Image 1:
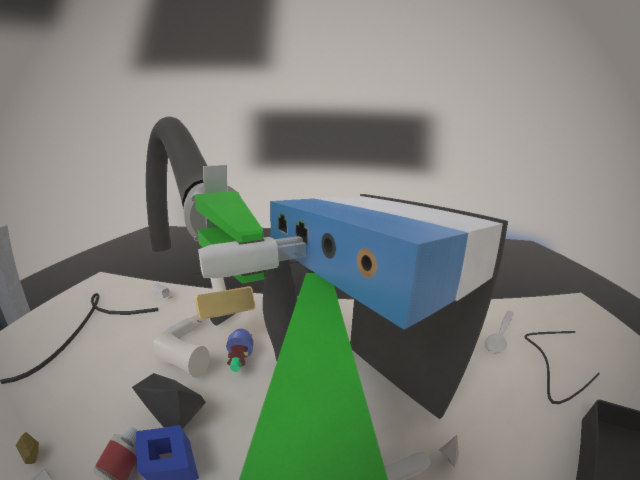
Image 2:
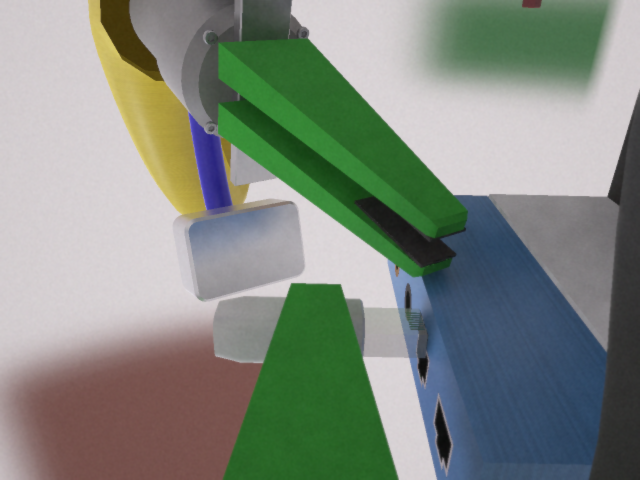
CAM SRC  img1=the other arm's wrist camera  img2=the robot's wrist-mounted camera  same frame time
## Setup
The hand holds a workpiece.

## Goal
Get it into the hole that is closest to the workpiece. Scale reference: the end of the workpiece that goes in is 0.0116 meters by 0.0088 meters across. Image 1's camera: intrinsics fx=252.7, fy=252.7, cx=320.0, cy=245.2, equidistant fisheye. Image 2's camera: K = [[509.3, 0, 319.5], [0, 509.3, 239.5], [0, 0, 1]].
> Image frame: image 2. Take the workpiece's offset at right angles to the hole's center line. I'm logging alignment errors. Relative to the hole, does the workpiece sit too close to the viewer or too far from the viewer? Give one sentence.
It sits too close to the viewer.
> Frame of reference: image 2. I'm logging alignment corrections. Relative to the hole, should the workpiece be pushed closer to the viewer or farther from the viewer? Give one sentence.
It should be pushed farther from the viewer.
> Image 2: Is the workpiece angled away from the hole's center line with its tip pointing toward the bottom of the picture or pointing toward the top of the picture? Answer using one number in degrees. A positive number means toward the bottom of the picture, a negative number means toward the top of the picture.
0
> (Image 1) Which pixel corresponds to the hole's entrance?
[301, 233]
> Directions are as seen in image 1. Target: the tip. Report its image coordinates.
[301, 247]
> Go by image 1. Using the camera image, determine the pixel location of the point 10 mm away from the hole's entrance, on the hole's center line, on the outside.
[283, 236]
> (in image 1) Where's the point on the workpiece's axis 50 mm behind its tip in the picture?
[201, 263]
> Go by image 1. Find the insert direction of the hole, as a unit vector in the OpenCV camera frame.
[0.85, -0.14, 0.51]
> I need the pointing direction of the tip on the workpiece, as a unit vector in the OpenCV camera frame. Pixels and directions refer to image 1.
[0.85, -0.14, 0.51]
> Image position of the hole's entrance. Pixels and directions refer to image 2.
[422, 356]
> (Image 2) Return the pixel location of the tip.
[422, 332]
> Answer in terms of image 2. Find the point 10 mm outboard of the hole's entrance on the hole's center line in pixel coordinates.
[382, 355]
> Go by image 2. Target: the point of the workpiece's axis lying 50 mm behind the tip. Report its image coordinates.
[220, 328]
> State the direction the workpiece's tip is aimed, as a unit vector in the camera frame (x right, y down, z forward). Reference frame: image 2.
[1.00, 0.02, 0.01]
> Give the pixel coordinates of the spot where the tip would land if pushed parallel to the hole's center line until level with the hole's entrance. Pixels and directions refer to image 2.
[425, 332]
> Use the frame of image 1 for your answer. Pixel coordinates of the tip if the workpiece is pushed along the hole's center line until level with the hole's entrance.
[302, 247]
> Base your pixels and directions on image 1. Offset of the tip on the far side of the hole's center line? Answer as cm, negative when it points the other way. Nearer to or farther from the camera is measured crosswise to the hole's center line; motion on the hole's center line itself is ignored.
+0.2
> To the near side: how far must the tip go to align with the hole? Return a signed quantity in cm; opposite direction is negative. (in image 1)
+0.2
